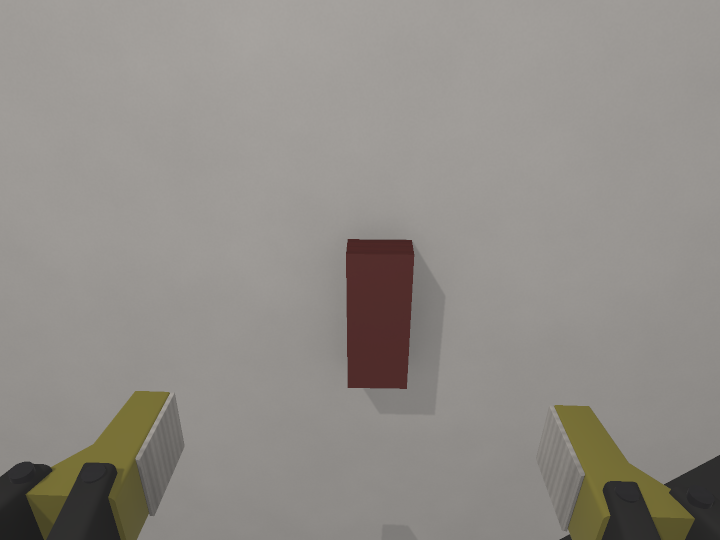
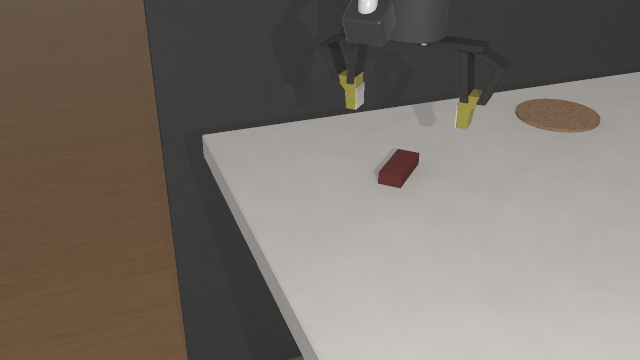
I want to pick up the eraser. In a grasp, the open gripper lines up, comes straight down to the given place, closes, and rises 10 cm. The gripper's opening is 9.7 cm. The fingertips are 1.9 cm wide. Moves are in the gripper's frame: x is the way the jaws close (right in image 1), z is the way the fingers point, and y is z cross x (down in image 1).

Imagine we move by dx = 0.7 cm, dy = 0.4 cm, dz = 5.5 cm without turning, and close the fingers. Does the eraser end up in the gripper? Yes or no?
Yes

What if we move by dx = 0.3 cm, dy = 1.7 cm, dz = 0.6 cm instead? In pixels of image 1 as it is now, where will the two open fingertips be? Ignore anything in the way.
[203, 449] and [534, 460]

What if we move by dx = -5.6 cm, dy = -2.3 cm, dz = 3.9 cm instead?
[37, 272] and [341, 281]
